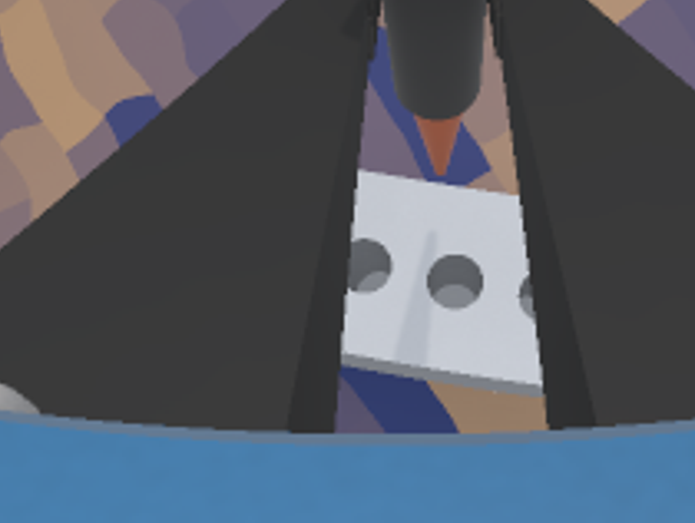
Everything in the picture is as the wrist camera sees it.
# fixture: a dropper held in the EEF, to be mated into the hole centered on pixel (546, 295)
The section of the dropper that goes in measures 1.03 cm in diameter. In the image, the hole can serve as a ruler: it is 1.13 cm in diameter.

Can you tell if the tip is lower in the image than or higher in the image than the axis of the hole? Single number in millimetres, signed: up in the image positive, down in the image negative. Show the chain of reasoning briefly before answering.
Tip at [440, 171], hole at [546, 295]
Gap along the axis ≈ 9.8 mm
Pushed straight in, it lands at [440, 183]
Its miss has a component of 113.6 px up in the image
Scale that way ≈ 4.83 px/mm
Offset = 113.6 / 4.83 = 23.5 mm
Answer: 23.5

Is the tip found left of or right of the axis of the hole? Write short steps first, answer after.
Tip at [440, 171], hole at [546, 295]
Gap along the axis ≈ 9.8 mm
Pushed straight in, it lands at [440, 183]
Its miss has a component of 104.2 px left
Scale that way ≈ 4.97 px/mm
Offset = 104.2 / 4.97 = 21.0 mm
Answer: left

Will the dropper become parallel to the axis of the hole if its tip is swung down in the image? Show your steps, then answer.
Tip at [440, 171]
50 mm back along its center line: [436, 64]
If it were straight, that would be at [437, 81]
The difference has a component of 17.1 px up in the image
At about 6.41 px/mm, that's 17.1 / 6.41 = 2.7 mm
Its rear end leans asin(2.7 / 50) = 3° that way, so its tip points down in the image
Answer: no

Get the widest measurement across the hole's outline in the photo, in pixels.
56

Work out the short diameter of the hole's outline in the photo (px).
55

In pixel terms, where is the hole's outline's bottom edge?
[547, 323]

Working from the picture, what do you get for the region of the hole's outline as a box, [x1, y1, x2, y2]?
[518, 268, 574, 323]

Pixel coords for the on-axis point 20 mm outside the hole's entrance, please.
[557, 281]

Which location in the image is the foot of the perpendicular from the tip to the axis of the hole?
[552, 288]
